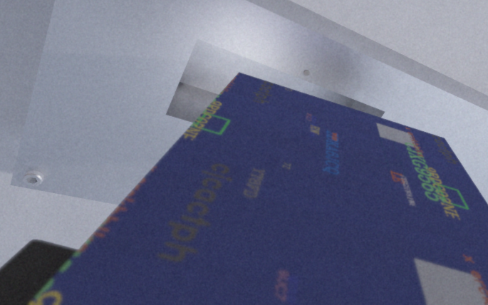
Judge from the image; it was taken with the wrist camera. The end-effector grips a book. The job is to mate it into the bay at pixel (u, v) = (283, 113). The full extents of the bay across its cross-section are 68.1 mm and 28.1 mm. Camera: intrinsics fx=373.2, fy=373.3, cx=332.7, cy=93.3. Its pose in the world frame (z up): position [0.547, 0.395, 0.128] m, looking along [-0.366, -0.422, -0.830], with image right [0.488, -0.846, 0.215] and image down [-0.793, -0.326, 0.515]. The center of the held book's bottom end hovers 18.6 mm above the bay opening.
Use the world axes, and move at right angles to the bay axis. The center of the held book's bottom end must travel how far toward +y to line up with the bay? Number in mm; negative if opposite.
11
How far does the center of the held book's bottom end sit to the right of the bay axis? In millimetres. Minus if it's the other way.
13
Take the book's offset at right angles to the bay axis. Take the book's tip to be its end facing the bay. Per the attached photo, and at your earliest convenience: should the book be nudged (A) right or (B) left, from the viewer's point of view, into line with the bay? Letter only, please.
B
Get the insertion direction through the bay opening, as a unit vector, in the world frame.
[0.00, 0.00, -1.00]
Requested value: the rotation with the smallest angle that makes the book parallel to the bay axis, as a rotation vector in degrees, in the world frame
[17, -5, 0]
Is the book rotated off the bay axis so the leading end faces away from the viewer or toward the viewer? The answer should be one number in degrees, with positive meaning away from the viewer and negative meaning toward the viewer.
15
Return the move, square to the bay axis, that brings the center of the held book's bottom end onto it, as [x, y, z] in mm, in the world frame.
[-6.9, 10.7, 0.0]
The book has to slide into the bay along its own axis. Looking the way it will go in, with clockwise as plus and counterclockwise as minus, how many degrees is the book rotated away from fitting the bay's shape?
-10°
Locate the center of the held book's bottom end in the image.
(332, 140)
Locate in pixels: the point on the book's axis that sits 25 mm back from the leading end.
(331, 186)
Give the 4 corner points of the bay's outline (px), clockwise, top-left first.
(197, 38), (385, 111), (346, 167), (165, 114)
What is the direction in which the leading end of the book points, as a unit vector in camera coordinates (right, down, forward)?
[0.00, -0.32, 0.95]
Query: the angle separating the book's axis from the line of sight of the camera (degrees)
26
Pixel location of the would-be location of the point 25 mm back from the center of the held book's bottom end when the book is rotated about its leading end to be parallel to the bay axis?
(353, 203)
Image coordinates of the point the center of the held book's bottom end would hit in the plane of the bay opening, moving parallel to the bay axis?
(320, 106)
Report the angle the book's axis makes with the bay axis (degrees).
18
